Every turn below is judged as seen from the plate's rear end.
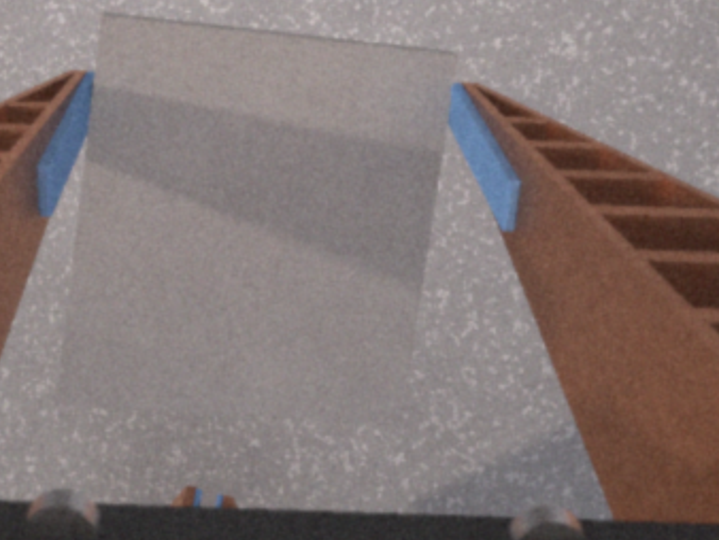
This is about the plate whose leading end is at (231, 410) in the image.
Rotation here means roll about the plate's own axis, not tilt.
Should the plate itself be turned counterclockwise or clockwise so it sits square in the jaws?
Clockwise
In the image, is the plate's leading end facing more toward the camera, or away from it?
Away
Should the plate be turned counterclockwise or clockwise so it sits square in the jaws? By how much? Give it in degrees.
5° clockwise
